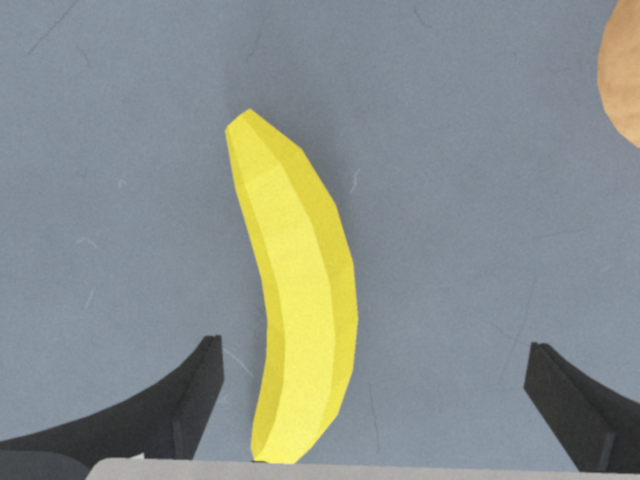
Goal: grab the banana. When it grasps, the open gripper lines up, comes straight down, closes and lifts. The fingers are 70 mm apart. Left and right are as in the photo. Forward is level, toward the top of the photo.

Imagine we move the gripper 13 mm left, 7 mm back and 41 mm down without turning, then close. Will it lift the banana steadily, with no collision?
Yes.
